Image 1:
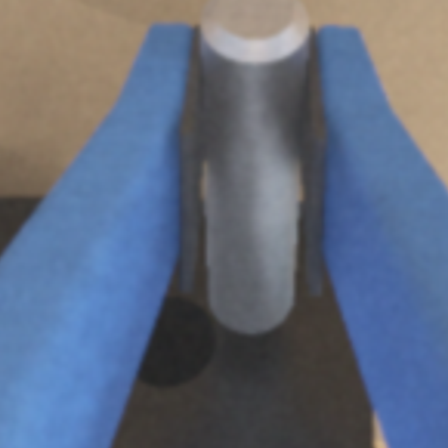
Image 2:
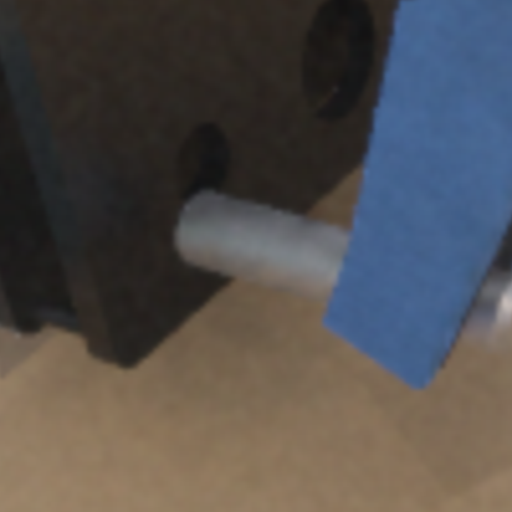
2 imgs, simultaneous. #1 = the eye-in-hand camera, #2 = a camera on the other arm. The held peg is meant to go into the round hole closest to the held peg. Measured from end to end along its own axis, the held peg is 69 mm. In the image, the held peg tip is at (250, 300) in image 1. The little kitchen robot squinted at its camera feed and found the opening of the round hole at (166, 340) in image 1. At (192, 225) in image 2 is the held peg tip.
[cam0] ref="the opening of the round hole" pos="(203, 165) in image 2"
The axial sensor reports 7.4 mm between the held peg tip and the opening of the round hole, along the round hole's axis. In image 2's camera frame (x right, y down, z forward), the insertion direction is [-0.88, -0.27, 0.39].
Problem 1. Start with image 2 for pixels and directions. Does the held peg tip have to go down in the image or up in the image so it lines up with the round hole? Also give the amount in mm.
Up, 11.4 mm
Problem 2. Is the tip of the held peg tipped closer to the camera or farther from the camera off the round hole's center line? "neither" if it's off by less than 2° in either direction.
neither
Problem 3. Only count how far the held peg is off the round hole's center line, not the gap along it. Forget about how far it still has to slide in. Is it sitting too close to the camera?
Yes
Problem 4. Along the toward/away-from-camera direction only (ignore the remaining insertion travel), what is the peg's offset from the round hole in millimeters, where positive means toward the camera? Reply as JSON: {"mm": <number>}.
{"mm": 8.5}
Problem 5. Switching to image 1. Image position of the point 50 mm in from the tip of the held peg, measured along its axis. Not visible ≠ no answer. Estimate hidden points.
(253, 107)
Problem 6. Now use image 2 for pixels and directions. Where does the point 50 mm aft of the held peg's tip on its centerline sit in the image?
(425, 291)
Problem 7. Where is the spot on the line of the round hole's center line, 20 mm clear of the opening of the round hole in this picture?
(289, 188)
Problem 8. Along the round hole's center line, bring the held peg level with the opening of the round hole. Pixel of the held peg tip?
(161, 216)
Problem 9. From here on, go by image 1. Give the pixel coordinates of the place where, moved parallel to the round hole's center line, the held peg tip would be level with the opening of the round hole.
(250, 323)
